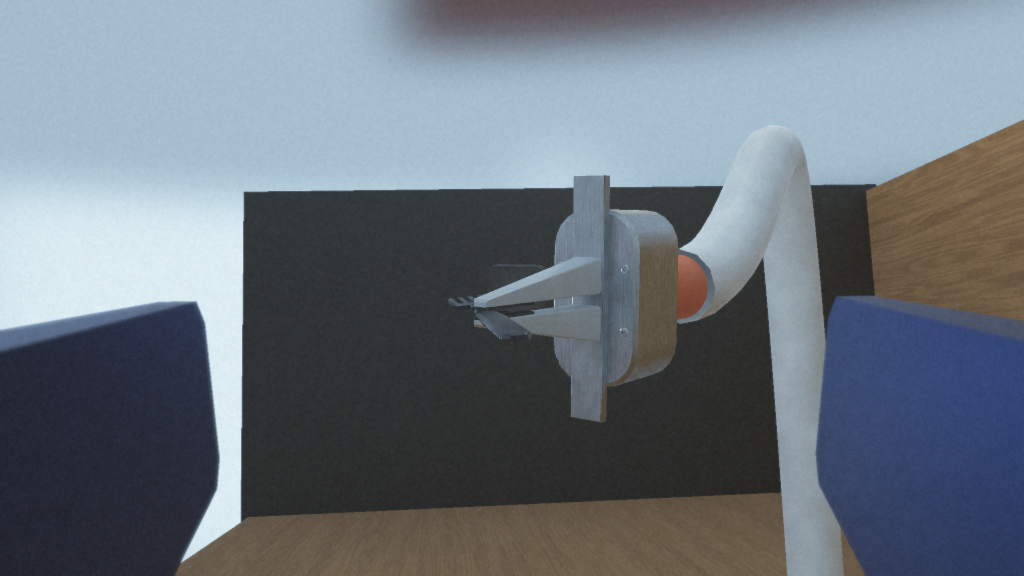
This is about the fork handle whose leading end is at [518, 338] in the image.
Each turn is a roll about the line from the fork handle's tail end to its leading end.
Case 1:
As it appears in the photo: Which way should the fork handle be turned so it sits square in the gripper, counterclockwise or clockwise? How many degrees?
Clockwise, 5°
